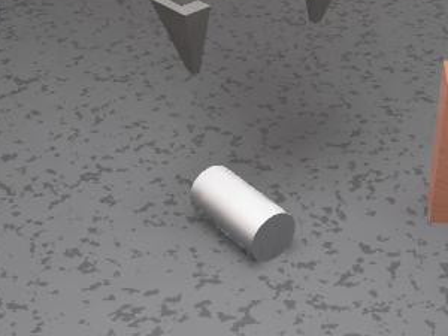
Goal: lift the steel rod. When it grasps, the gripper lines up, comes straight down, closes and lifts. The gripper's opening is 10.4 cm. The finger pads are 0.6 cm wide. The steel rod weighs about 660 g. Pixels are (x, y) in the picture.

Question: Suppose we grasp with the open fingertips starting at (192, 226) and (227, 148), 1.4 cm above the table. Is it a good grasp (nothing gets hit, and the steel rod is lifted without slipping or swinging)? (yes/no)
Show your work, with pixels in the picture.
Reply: Way in: clear.
The fingers overlap it by 2.4 cm from their tips.
They only catch its edge, so the first finger pushes it aside.
Answer: no
